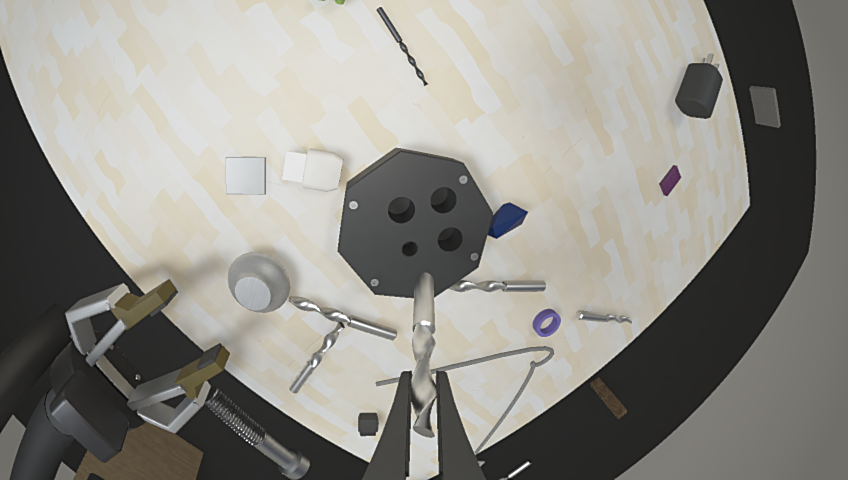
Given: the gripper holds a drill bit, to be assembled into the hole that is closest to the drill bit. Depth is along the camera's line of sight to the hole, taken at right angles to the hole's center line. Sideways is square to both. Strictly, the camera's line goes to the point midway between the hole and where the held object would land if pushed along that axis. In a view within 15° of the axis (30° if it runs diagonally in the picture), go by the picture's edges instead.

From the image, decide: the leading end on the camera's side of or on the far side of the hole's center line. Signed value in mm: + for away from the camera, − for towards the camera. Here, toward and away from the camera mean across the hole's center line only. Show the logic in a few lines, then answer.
Leading end at (423, 279), hole at (410, 249)
Gap along the axis ≈ 39.4 mm
Pushed straight in, it lands at (410, 248)
Its miss has a component of 0.9 px towards the camera
Scale that way ≈ 1.59 px/mm
Offset = 0.9 / 1.59 = 0.6 mm
Answer: -0.6
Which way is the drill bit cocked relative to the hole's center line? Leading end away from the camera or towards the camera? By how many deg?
towards, 2°
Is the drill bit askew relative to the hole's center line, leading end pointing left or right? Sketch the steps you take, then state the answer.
Leading end at (423, 279)
50 mm back along its center line: (423, 358)
If it were straight, that would be at (452, 344)
The difference has a component of 31.8 px left
At about 2.92 px/mm, that's 31.8 / 2.92 = 10.9 mm
Its tail end leans asin(10.9 / 50) = 13° that way, so its leading end points right
Answer: right
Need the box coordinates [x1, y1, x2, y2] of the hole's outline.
[402, 242, 417, 256]
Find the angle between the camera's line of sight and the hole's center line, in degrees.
24°
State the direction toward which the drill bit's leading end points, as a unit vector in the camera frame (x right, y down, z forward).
[0.00, -0.45, 0.89]
